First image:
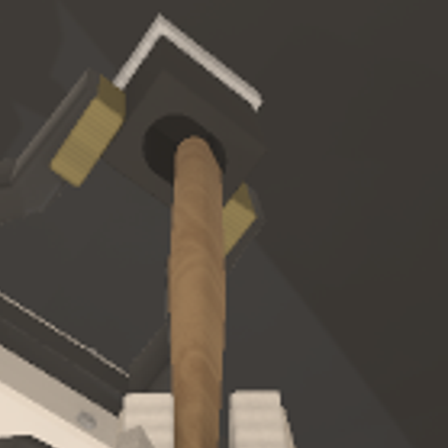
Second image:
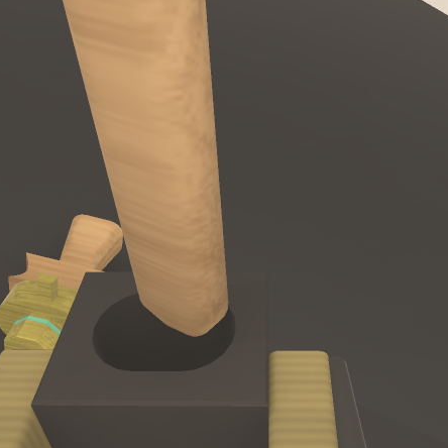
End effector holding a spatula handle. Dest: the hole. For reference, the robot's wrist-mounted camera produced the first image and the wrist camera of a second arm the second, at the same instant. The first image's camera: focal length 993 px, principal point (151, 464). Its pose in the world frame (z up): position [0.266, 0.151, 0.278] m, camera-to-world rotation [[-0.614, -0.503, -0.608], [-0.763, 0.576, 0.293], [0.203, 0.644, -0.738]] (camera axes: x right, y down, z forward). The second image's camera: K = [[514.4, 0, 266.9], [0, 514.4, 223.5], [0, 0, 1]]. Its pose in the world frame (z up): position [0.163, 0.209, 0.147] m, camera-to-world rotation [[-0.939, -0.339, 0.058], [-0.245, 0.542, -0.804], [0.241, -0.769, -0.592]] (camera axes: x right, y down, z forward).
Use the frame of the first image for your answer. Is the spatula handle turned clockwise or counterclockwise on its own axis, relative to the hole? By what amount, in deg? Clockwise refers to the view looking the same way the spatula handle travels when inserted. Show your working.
Across its leading end, its midline runs from (189, 162) to (208, 153)
Matched to the hole, that would run from (192, 165) to (205, 149)
So it's rolled about 27° clockwise
=> Clockwise, 27°
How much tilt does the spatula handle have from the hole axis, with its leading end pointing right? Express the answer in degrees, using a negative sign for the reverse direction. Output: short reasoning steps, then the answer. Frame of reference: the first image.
Leading end at (199, 157)
50 mm back along its center line: (197, 272)
If it were straight, that would be at (213, 252)
The difference has a component of 17.9 px left
At about 6.51 px/mm, that's 17.9 / 6.51 = 2.7 mm
Its tail end leans asin(2.7 / 50) = 3° that way, so its leading end points right
=> 3
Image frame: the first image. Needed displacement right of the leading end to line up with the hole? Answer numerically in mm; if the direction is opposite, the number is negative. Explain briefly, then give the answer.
Leading end at (199, 157), hole at (184, 154)
Gap along the axis ≈ 0.4 mm
Pushed straight in, it lands at (198, 157)
Its miss has a component of 13.9 px right
Scale that way ≈ 5.13 px/mm
Offset = 13.9 / 5.13 = 2.7 mm
=> -2.7
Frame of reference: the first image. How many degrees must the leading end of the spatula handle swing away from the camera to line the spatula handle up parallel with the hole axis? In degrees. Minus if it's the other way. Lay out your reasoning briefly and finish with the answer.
Leading end at (199, 157)
50 mm back along its center line: (197, 272)
If it were straight, that would be at (213, 252)
The difference has a component of 18.7 px farther from the camera
At about 6.13 px/mm, that's 18.7 / 6.13 = 3.1 mm
Its tail end leans asin(3.1 / 50) = 4° that way, so its leading end points closer to the camera
=> 4
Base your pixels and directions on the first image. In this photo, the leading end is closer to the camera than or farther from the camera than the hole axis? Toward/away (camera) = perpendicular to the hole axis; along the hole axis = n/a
Farther
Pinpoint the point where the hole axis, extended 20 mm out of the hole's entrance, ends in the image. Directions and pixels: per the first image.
(188, 186)
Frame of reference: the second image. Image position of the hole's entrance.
(164, 328)
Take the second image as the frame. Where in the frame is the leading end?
(186, 318)
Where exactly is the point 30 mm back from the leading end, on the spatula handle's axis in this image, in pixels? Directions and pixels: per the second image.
(150, 102)
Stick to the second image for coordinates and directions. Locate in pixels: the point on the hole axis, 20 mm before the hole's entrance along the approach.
(140, 194)
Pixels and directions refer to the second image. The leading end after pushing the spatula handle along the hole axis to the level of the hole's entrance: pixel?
(187, 320)
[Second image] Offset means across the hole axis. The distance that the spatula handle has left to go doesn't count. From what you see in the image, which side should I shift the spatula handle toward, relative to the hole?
The left
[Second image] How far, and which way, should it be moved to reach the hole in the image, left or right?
2.8 mm left
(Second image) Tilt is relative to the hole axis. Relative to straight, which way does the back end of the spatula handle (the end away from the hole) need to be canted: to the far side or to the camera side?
Far side
